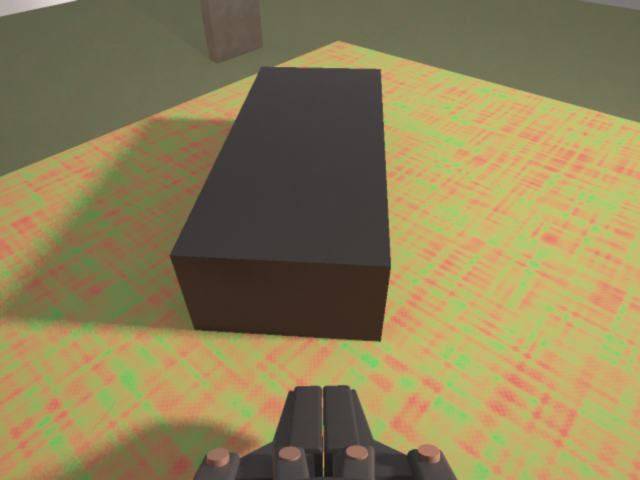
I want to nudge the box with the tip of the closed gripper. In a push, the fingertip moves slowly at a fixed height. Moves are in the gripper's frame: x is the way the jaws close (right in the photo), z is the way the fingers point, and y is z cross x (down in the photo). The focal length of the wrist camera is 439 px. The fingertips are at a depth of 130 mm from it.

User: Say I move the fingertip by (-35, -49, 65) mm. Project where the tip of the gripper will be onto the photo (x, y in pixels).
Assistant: (239, 229)

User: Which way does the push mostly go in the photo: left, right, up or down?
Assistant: up

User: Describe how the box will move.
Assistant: It slides, and turns clockwise by about 15° (seen from above).
